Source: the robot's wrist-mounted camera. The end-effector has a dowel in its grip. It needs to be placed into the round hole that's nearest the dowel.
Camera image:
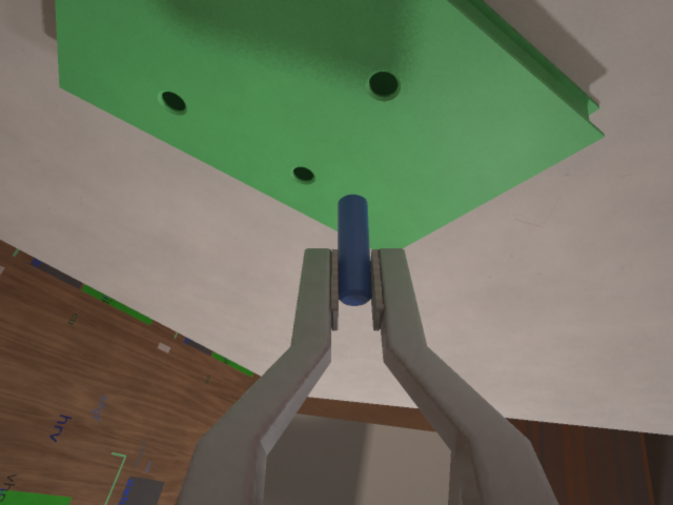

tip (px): [352, 201]
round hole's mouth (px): [382, 86]
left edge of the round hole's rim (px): [368, 83]
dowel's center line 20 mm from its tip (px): [353, 257]
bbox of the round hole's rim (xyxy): [368, 73, 397, 98]
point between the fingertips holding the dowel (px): [353, 260]
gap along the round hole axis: 36.9 mm
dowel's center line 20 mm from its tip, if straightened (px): [339, 256]
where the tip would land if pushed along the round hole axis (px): [371, 119]

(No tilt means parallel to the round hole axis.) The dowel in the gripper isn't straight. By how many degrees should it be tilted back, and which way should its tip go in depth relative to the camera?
2°, tip toward the camera

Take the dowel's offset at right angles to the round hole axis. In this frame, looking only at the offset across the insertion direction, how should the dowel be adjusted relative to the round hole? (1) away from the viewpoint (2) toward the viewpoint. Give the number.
2

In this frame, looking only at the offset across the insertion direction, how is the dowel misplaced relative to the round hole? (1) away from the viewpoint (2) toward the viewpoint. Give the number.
1
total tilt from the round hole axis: 11°
